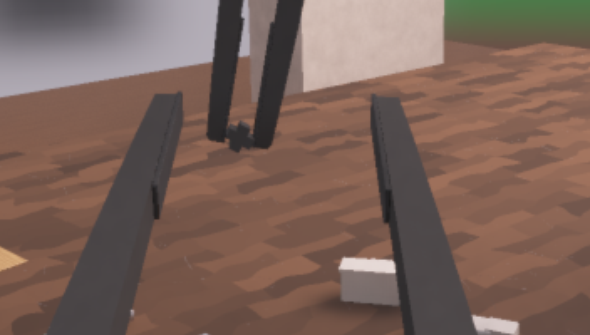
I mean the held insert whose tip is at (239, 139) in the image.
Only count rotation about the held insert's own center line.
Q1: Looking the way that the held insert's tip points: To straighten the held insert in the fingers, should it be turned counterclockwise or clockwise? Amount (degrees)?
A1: Clockwise, 18°

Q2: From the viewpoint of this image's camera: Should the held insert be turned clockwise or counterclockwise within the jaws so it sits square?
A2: Counterclockwise

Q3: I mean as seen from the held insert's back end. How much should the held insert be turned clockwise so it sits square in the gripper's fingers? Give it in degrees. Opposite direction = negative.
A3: 18

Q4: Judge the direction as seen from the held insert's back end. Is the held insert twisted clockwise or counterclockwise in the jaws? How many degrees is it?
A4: Counterclockwise, 18°
